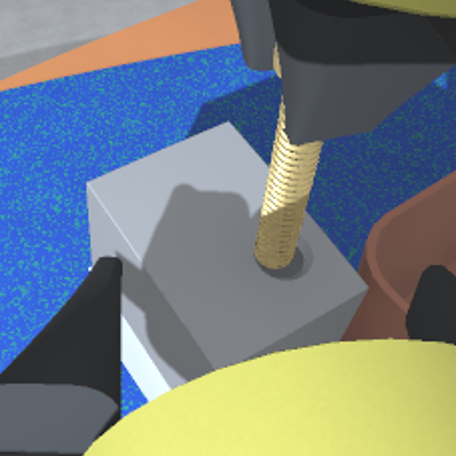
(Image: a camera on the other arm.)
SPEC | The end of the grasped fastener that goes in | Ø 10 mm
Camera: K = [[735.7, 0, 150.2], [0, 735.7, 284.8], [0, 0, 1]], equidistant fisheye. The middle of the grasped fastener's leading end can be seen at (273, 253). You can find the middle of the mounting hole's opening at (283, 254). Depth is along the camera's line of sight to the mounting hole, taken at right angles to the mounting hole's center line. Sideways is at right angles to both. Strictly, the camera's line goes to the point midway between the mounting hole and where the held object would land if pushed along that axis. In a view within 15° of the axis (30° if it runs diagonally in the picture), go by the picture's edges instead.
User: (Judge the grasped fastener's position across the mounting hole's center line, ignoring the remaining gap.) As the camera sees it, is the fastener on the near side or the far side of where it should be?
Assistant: the near side
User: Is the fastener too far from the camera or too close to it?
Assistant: Too close to the camera, by 1.9 mm.
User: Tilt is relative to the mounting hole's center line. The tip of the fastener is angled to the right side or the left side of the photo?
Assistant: It is angled to the right side.
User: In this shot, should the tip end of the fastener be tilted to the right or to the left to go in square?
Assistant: It should be tilted to the left.
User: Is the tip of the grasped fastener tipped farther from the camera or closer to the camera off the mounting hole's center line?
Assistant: closer
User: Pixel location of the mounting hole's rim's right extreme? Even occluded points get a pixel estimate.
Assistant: (304, 261)
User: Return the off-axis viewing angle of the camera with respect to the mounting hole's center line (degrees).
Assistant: 35
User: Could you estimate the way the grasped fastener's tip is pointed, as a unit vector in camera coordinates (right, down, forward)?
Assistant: [0.00, 0.55, 0.83]
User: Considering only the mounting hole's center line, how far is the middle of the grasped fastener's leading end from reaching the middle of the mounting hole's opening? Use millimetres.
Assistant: 1.7 mm
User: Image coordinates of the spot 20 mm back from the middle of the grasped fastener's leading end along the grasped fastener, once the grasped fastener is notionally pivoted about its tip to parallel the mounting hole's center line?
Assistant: (288, 204)
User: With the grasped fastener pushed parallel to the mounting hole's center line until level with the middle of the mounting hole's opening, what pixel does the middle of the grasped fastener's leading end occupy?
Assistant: (272, 257)
